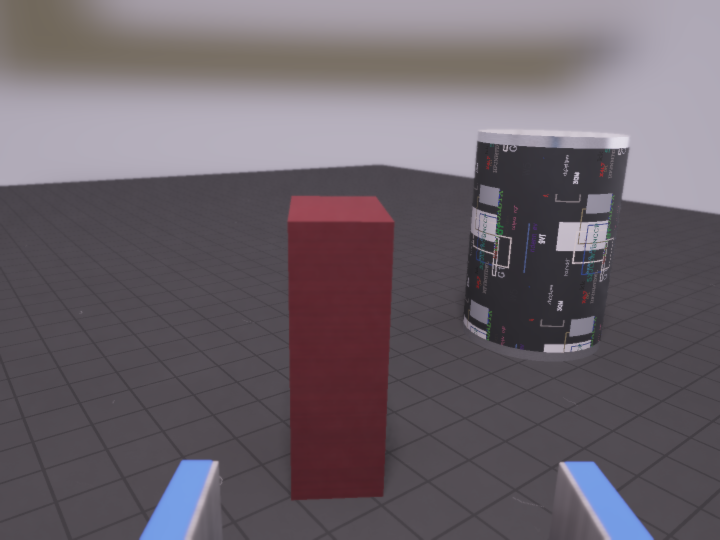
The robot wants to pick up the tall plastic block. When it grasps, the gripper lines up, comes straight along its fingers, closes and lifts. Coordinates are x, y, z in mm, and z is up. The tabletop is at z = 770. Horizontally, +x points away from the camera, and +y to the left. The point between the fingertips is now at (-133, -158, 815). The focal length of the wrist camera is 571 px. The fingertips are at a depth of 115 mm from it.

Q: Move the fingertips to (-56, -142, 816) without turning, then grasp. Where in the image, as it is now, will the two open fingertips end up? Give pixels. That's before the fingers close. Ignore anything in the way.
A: (228, 342) and (431, 345)

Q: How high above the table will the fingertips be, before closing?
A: 46 mm

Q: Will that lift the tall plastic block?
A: Yes
